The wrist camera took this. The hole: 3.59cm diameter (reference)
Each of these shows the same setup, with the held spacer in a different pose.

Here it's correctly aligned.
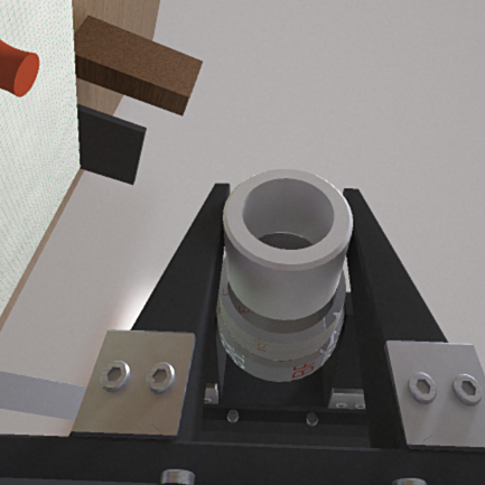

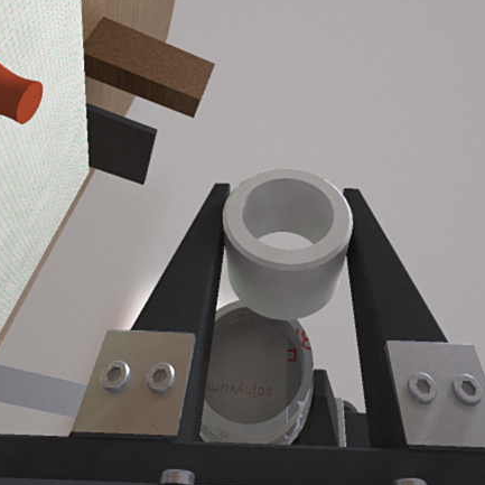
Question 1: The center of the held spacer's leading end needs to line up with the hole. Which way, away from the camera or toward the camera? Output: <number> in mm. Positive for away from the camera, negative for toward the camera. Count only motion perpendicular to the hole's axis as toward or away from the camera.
-16.4
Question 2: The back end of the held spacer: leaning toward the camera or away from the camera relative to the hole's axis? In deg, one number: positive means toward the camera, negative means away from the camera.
0

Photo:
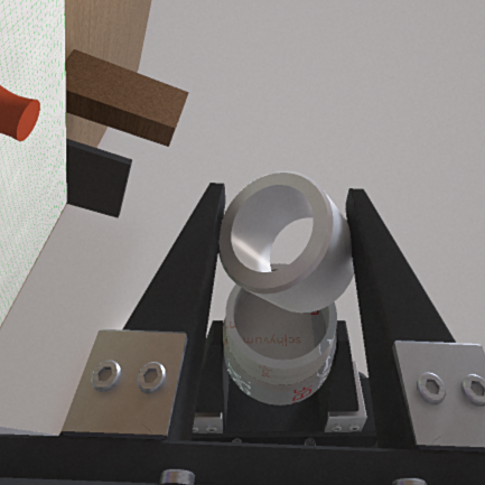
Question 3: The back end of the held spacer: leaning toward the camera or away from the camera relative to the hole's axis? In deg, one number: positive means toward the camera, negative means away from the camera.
24

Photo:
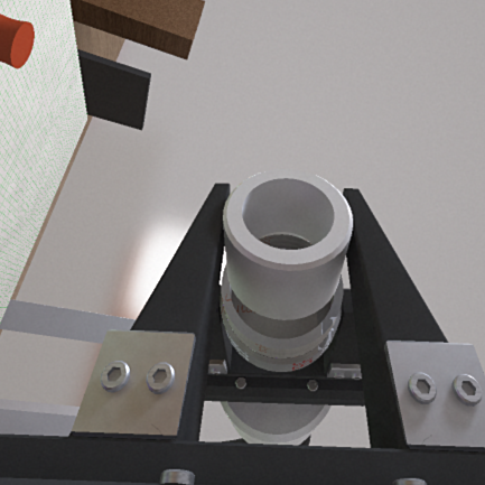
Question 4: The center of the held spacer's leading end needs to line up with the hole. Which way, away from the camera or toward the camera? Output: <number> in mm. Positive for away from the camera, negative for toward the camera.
0.1
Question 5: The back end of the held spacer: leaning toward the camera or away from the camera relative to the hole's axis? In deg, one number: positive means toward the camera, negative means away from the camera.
-9

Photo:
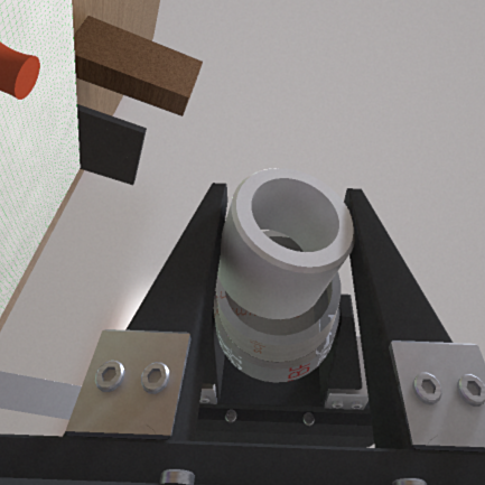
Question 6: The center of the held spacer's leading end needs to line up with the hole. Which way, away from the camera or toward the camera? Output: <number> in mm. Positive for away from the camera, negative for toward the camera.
0.8

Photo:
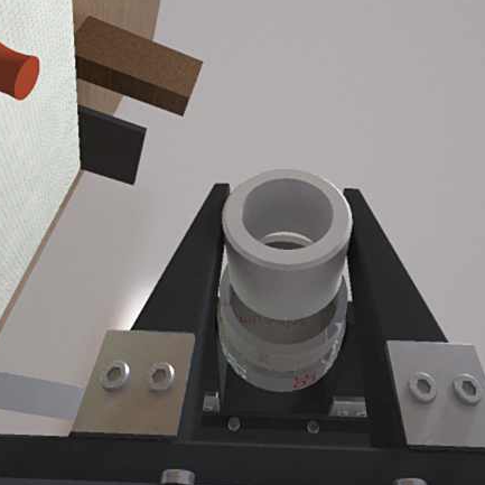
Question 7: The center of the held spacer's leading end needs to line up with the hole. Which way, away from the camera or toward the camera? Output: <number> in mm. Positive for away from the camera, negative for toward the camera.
-2.2

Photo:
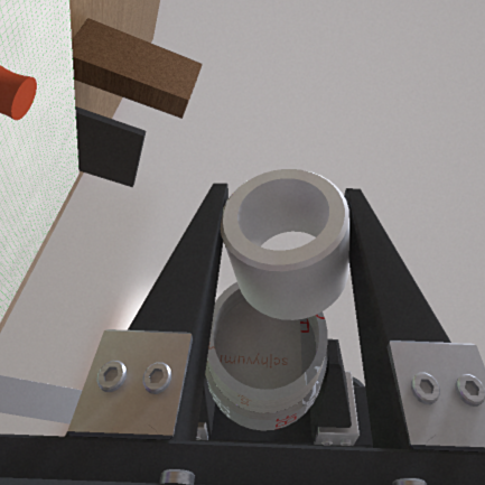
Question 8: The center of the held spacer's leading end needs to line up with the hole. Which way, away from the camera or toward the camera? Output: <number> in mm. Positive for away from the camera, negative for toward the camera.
-9.1
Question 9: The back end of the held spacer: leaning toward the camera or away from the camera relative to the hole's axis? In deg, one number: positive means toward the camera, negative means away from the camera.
1
